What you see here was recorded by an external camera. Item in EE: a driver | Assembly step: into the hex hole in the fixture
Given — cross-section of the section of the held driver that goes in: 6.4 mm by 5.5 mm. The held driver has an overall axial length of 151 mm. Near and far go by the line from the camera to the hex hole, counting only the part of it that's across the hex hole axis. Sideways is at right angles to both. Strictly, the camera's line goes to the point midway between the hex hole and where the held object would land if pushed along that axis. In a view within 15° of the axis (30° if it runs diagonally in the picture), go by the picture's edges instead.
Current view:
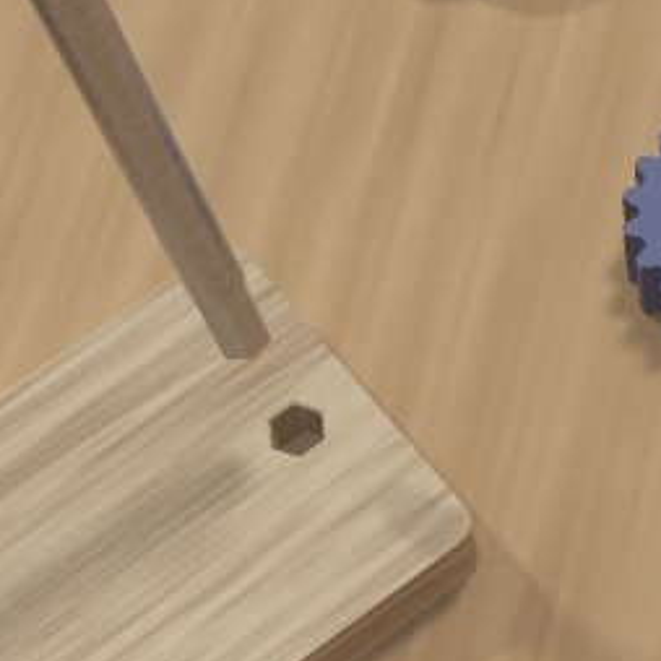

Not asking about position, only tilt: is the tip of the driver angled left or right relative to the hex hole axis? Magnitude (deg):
Right, 3°

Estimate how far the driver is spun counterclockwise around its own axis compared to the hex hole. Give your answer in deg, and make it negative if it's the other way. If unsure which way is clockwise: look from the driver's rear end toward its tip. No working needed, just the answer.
11

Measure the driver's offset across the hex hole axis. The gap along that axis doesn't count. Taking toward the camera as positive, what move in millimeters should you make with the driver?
2.7 mm

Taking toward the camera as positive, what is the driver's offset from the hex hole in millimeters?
-2.7 mm

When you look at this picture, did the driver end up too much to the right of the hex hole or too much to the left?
left

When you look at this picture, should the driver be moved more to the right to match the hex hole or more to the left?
right

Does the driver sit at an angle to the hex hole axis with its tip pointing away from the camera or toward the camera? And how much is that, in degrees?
Toward, 11°

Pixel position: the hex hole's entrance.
(296, 429)

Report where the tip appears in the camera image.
(246, 341)

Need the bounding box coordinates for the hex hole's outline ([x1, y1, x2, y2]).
[269, 403, 323, 455]

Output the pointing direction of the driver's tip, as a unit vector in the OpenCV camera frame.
[0.13, 0.53, 0.84]

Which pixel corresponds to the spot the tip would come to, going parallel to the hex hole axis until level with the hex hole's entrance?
(277, 415)
